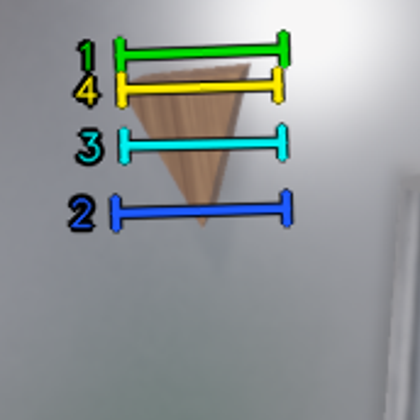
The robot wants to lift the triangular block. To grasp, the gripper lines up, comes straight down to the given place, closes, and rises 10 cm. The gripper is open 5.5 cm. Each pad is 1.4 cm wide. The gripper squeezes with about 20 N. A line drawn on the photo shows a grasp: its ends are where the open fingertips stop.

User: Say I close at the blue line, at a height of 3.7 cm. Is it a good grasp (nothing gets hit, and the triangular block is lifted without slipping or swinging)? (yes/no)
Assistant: no
